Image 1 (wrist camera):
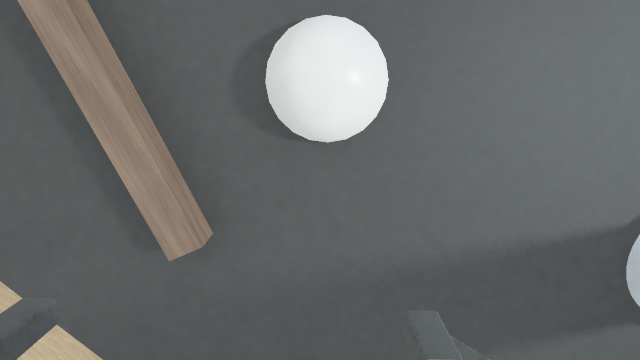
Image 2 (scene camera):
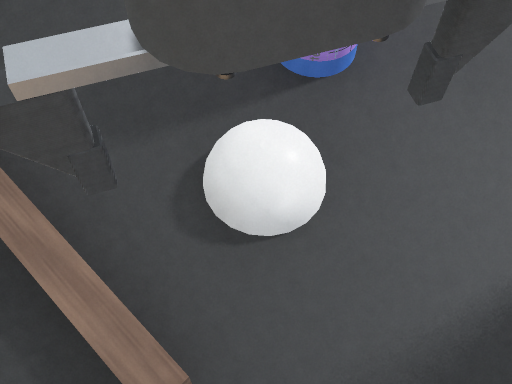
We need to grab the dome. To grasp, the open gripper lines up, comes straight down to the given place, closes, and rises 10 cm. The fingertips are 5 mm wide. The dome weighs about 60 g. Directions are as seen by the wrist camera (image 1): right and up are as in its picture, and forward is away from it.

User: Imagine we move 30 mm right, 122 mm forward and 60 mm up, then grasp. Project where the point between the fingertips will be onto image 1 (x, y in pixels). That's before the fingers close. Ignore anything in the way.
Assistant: (329, 141)

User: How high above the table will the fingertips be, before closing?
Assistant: 7 mm

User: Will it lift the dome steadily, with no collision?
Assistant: No
